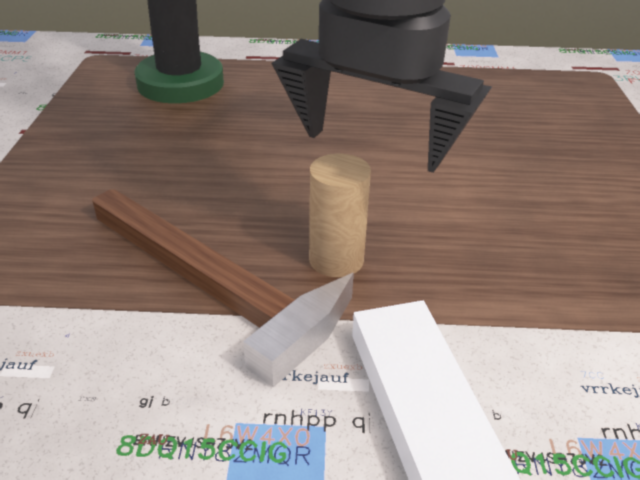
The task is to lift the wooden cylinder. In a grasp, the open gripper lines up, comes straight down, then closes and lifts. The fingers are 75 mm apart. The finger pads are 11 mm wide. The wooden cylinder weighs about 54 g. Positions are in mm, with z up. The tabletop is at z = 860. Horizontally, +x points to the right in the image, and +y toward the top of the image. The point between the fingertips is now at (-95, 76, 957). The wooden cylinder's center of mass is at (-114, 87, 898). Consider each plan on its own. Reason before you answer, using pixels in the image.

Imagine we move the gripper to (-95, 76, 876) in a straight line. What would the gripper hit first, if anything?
Path of the gripper's tip: (372, 150) to (364, 251)
Height above the table: 97 mm to 16 mm
After 22 mm, a finger hits the wooden cylinder at (313, 162).
Answer: The wooden cylinder

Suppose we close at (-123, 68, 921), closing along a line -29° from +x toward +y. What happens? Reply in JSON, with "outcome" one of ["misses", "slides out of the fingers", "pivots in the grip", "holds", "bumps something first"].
Open fingertips: (274, 188) and (379, 222)
Their height above the table: 61 mm
Way in: clear.
The fingers overlap it by 15 mm from their tips.
They meet a corner or a slope.
That's too steep for friction to hold.
Answer: {"outcome": "slides out of the fingers"}
